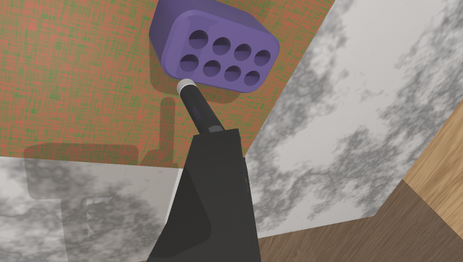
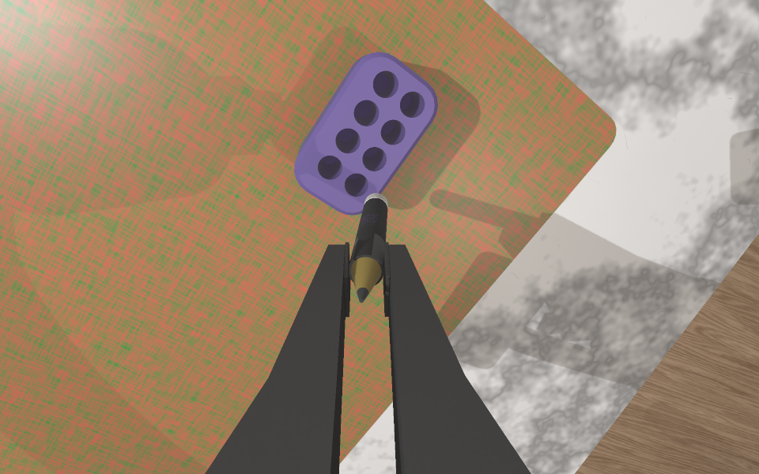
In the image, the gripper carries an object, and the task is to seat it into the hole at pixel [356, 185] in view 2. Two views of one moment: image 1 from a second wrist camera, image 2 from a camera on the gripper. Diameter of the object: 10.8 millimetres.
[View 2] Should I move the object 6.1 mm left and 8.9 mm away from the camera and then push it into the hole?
No. That move goes the wrong way. Swing the object's back end 8 deg right and 3 deg away from the camera, pivoting on its leading end. Move the object 6.1 mm left and 8.9 mm toward the camera. Then guide it straight in.
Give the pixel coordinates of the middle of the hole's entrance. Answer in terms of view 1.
(189, 63)
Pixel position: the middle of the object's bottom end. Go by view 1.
(185, 86)
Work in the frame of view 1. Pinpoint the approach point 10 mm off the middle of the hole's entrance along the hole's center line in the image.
(194, 71)
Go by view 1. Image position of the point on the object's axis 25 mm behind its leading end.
(197, 106)
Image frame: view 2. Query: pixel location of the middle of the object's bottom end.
(376, 203)
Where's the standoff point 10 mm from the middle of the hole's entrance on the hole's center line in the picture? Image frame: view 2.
(357, 190)
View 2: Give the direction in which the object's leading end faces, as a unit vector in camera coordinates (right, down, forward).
[0.03, -0.34, 0.94]
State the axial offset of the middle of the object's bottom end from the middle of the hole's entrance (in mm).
8.7
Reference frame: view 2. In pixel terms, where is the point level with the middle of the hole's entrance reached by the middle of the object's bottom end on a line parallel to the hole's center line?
(374, 198)
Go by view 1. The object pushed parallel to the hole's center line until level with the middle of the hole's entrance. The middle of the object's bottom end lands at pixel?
(181, 79)
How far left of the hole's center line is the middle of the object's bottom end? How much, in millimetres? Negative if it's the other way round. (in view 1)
8.1
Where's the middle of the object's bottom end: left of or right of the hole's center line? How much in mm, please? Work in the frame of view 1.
8.1 mm left
